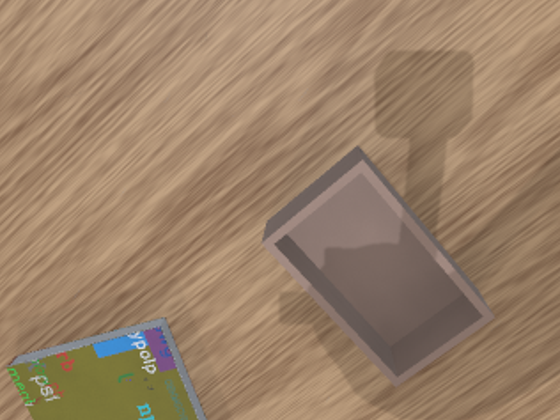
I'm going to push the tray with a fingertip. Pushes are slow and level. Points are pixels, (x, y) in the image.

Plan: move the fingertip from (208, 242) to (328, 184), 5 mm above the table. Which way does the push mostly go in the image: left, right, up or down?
right

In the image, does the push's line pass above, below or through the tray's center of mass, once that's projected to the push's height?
Above it

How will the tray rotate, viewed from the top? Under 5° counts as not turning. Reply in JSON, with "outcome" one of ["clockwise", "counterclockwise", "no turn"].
{"outcome": "clockwise"}
